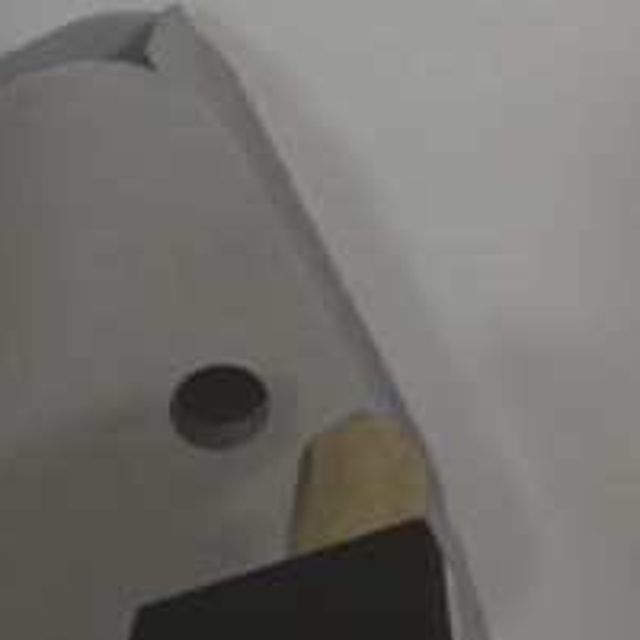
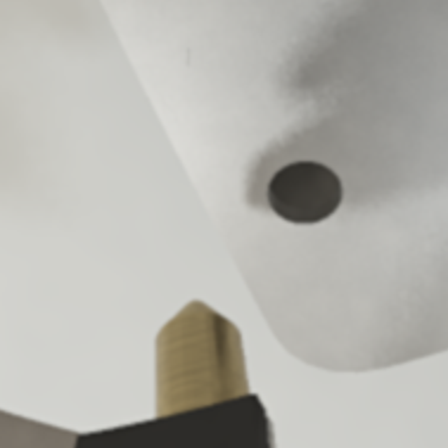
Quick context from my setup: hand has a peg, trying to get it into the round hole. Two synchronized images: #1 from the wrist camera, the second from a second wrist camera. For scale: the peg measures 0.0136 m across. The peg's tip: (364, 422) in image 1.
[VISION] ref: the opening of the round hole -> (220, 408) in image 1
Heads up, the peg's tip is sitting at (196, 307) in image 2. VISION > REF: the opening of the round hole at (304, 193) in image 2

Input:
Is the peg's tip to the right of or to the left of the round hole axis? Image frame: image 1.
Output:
right
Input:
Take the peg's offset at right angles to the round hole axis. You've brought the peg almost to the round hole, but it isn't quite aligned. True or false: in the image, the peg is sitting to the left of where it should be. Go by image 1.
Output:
False
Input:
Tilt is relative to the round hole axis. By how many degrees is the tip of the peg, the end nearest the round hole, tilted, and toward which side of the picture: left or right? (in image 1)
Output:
11° to the right
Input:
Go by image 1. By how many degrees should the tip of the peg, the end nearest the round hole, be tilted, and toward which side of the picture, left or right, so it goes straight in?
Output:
11° to the left
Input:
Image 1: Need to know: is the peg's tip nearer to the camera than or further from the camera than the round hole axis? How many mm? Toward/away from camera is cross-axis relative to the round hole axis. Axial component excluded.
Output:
nearer, 10.7 mm
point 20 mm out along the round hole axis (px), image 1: (216, 524)
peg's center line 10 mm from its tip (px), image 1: (360, 489)
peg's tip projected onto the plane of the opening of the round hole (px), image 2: (210, 238)
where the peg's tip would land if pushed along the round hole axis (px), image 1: (344, 324)
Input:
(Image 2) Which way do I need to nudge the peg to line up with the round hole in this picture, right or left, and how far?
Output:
Right, 16.8 mm
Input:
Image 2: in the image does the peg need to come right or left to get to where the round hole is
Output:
right
